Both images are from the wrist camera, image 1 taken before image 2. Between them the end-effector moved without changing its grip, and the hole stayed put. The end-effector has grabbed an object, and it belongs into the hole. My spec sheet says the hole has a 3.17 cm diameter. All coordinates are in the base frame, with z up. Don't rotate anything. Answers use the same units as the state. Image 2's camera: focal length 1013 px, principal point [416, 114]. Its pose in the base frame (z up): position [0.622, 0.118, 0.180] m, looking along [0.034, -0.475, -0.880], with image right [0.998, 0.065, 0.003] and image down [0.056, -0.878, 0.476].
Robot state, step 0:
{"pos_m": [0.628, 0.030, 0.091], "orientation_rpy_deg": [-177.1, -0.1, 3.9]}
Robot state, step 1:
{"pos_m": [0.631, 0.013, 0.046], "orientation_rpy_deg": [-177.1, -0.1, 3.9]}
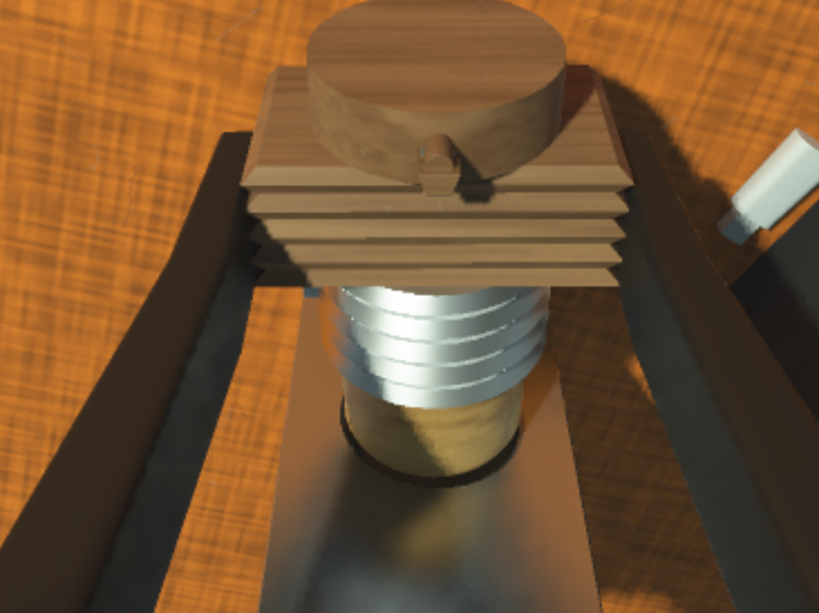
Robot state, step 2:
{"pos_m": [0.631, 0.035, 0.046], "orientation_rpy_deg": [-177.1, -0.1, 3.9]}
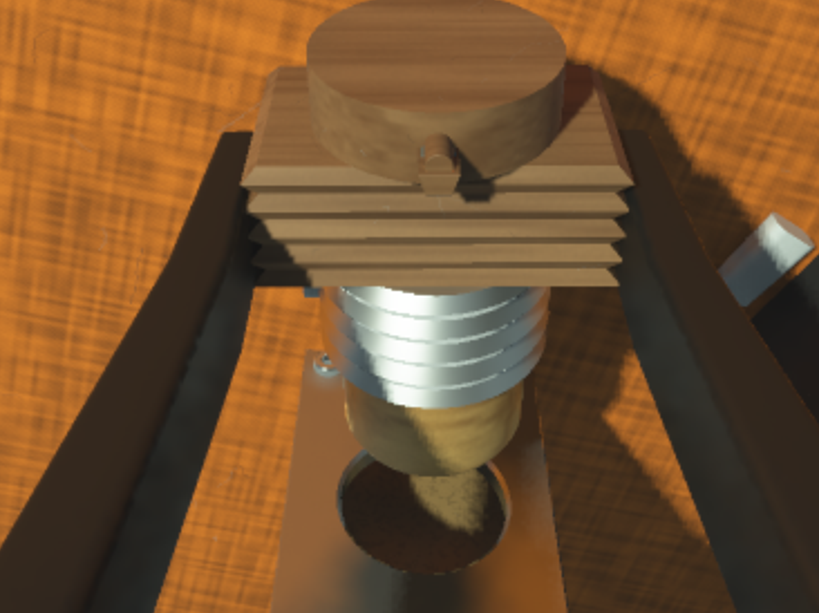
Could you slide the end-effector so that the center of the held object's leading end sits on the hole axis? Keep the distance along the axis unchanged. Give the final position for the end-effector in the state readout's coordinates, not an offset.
[0.631, 0.035, 0.046]
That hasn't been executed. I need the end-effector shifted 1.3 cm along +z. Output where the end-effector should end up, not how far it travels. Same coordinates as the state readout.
[0.631, 0.035, 0.059]
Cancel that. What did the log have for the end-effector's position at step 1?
[0.631, 0.013, 0.046]
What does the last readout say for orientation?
[-177.1, -0.1, 3.9]
